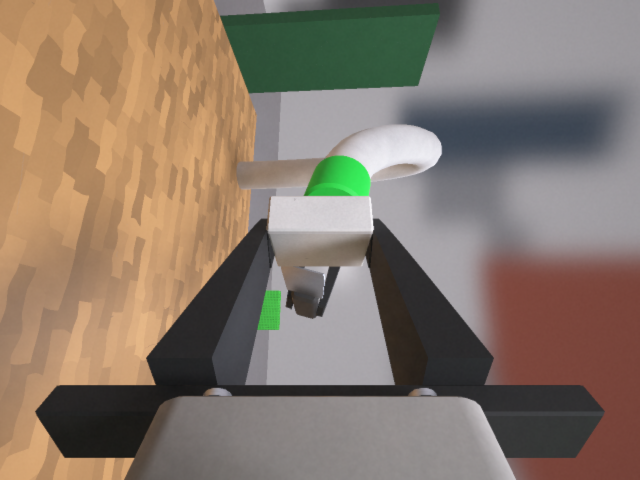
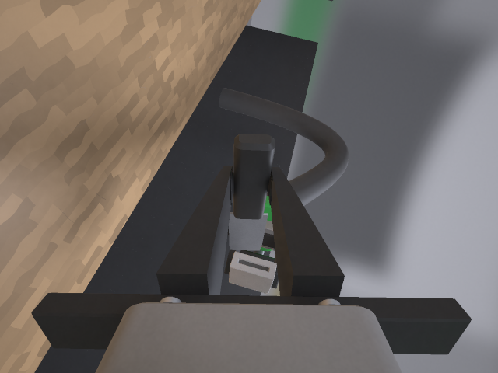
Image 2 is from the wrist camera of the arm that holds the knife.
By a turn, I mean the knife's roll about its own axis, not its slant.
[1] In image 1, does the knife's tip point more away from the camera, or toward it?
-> toward
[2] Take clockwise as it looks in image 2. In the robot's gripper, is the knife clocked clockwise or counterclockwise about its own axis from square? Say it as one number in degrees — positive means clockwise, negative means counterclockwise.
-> -1
